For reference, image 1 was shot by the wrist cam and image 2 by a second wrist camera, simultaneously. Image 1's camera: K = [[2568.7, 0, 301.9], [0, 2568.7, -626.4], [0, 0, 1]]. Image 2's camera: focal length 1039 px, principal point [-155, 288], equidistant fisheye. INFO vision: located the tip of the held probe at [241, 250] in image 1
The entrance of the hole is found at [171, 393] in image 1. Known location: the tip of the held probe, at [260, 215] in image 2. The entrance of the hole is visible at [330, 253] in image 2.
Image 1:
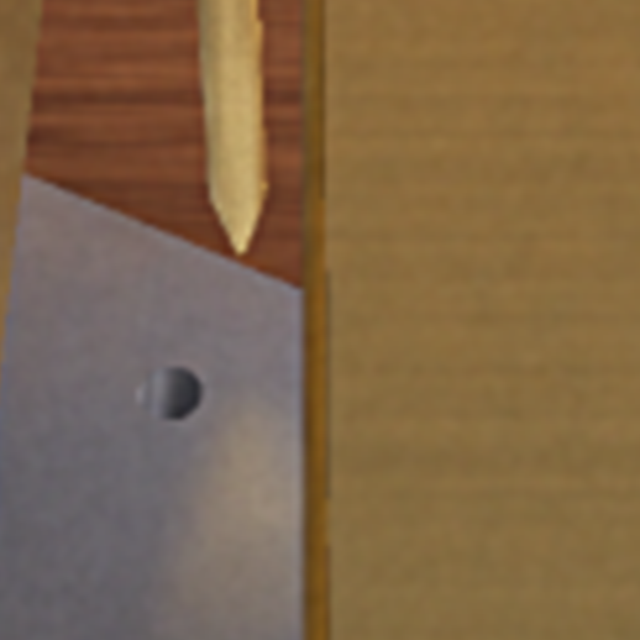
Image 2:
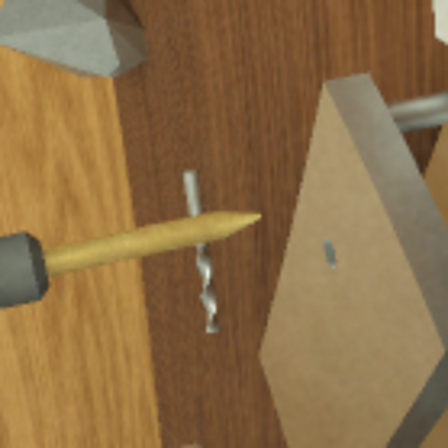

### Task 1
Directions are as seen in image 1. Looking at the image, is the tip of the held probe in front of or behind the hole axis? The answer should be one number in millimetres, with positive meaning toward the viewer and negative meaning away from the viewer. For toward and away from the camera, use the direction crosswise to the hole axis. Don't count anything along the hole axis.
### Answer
-6.4
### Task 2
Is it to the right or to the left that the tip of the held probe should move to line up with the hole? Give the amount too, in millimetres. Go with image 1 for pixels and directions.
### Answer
6.3 mm left
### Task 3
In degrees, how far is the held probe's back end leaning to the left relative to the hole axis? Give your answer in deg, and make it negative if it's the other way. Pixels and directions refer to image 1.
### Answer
1
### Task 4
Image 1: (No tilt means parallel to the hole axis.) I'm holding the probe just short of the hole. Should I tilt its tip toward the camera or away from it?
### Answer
Away from the camera.
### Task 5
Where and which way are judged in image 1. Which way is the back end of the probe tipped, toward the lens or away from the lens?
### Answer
Away from the lens
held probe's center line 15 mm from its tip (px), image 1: [233, 120]
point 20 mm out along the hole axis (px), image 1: [164, 235]
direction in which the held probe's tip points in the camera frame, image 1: [0.03, 0.87, 0.49]
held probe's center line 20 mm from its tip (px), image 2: [146, 241]
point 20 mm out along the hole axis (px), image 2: [218, 279]
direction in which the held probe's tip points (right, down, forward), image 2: [0.96, -0.21, -0.20]
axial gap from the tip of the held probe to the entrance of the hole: 9.8 mm
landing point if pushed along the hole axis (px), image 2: [314, 203]
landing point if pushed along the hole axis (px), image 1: [242, 324]
